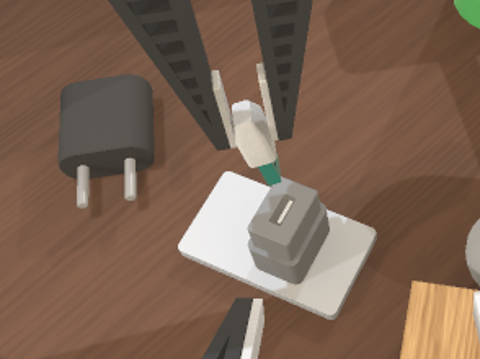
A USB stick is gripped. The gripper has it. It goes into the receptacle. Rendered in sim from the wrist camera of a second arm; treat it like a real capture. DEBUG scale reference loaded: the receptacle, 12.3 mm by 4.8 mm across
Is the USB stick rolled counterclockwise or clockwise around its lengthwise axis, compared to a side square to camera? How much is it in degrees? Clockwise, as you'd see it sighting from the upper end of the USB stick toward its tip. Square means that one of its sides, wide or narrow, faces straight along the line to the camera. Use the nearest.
Clockwise, 16°
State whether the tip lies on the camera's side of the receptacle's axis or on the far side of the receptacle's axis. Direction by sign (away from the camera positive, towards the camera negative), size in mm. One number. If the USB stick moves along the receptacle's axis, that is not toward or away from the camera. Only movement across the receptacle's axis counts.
1.8
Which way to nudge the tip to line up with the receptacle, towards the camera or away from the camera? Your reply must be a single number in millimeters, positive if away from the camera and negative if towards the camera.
-1.8
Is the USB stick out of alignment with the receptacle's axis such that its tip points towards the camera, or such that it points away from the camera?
Towards
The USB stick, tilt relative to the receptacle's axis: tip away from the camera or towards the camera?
Towards
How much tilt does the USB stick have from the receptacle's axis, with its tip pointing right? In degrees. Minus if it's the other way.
9
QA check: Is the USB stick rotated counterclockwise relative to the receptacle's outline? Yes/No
Yes
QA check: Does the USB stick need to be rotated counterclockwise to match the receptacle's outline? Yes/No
No
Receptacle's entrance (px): [282, 209]
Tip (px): [273, 170]
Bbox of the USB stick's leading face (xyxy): [264, 154, 281, 186]
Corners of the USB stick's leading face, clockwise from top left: [264, 157], [277, 154], [281, 182], [268, 186]
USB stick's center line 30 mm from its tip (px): [241, 112]
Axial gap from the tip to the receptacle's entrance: 23.6 mm
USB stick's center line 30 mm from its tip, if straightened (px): [258, 117]
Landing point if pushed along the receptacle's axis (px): [282, 204]
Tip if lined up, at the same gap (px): [272, 175]
